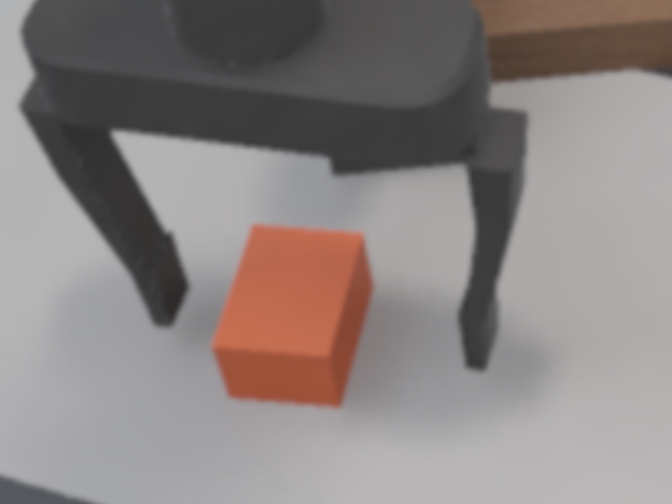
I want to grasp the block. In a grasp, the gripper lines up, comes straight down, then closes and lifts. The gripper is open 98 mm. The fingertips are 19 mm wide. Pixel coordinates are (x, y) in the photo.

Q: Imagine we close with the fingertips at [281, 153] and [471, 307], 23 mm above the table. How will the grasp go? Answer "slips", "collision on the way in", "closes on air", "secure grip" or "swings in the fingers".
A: slips
